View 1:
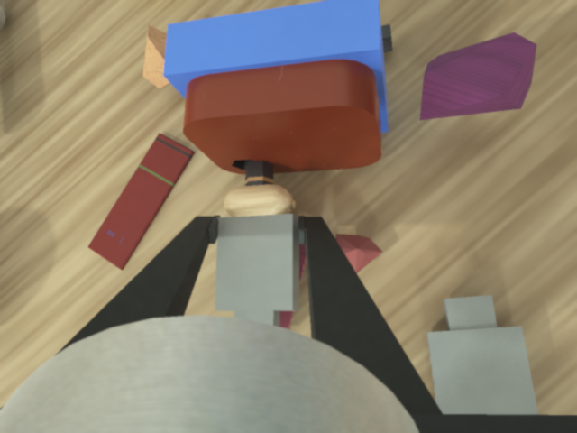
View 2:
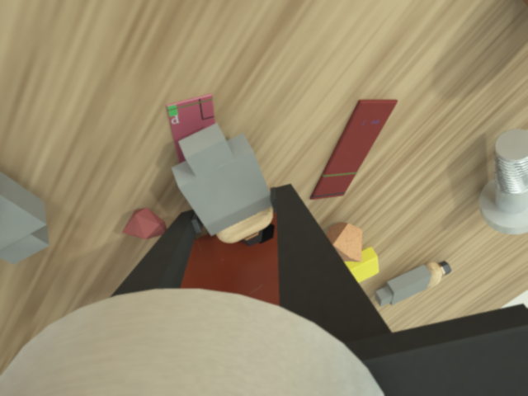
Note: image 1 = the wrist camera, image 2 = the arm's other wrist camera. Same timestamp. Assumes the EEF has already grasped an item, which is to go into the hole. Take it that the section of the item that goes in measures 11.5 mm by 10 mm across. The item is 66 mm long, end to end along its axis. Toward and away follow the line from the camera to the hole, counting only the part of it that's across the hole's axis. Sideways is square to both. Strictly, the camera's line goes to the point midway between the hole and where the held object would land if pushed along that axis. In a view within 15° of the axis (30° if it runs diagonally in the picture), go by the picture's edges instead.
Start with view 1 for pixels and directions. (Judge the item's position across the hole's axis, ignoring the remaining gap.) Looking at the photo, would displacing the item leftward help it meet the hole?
Yes
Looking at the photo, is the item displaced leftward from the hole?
No
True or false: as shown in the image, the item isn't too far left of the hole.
True
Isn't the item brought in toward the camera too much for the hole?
Yes
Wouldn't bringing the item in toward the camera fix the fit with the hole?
No
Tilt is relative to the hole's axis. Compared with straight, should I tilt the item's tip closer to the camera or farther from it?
Farther from the camera.
